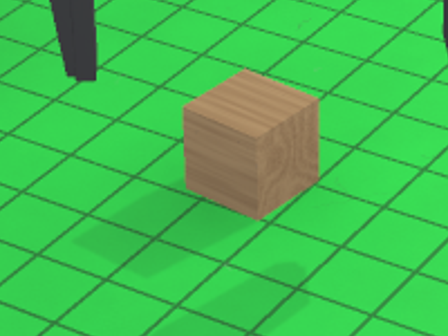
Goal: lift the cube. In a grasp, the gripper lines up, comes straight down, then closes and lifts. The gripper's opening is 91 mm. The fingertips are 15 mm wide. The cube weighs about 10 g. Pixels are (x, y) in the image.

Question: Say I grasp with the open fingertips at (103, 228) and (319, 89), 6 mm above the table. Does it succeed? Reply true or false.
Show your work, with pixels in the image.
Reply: Way in: clear.
The fingers overlap it by 20 mm from their tips.
Width at the pads: 25 mm
Once gripped, the pads press on it head-on.
Weight: about 10 g
Center of mass: (251, 143), 10 mm horizontally from the middle of where it's gripped
The pads can hold that.
Answer: true
